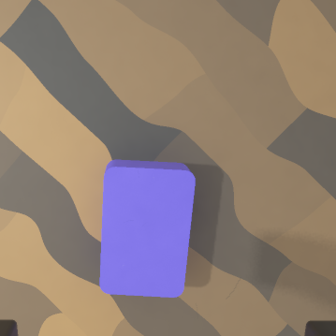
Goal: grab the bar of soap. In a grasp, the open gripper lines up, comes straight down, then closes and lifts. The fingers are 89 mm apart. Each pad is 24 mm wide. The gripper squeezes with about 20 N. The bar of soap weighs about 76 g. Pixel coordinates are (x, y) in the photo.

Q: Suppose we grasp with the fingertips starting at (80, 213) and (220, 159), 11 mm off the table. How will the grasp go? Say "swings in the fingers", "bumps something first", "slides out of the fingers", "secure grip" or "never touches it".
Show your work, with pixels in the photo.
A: Way in: clear.
The fingers overlap it by 12 mm from their tips.
Width at the pads: 61 mm
Once gripped, the pads press on it about 15° from head-on.
Weight: about 76 g
Center of mass: (144, 228), 25 mm horizontally from the middle of where it's gripped
The pads can hold that.
Answer: secure grip
